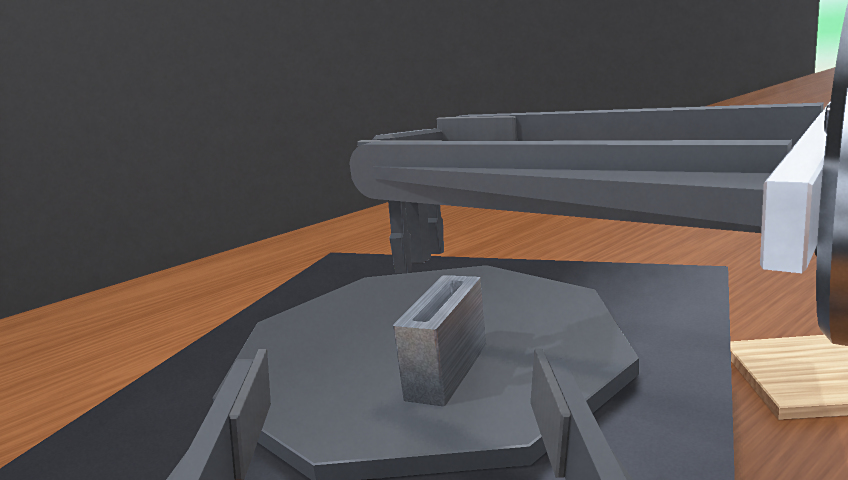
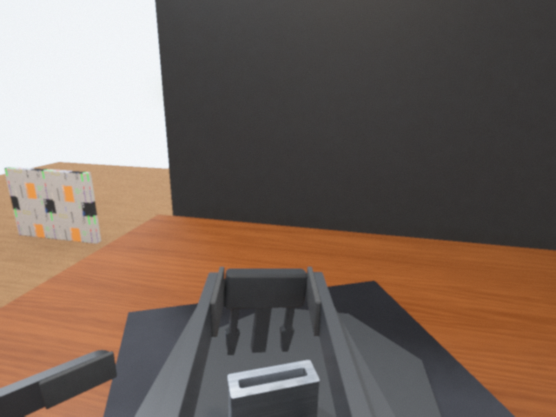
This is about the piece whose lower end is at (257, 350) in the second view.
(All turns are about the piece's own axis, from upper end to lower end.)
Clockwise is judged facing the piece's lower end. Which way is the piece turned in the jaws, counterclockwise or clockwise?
clockwise
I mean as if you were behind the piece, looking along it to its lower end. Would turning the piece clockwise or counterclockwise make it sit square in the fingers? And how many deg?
clockwise, 13 deg
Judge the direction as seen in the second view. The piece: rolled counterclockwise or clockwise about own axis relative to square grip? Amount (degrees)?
counterclockwise, 13 deg
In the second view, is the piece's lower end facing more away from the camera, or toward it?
away
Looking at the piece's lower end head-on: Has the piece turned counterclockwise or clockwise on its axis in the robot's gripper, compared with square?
clockwise
